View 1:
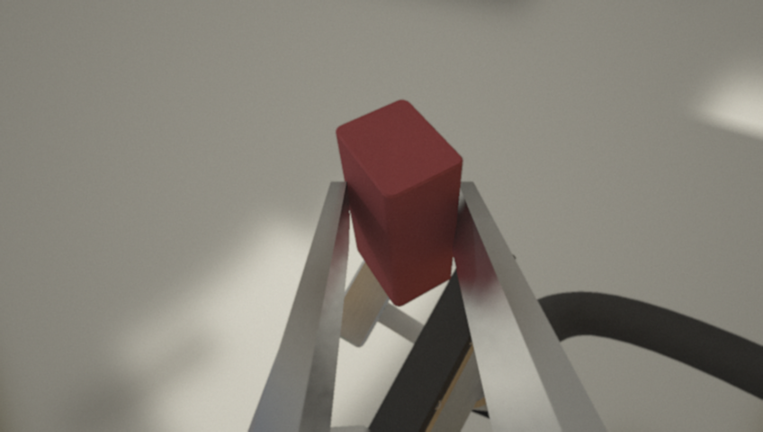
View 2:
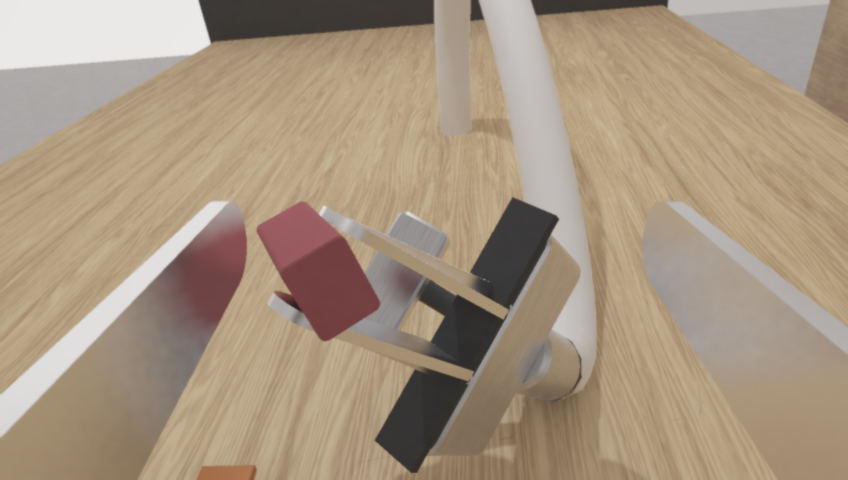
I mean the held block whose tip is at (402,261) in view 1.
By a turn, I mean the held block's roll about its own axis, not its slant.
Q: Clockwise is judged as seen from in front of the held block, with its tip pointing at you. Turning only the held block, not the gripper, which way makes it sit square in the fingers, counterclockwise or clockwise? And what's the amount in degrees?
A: 30° counterclockwise
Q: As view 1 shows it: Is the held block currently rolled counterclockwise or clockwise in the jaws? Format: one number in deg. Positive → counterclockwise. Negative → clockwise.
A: 30
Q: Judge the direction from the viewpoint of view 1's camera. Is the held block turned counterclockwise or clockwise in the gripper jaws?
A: Counterclockwise
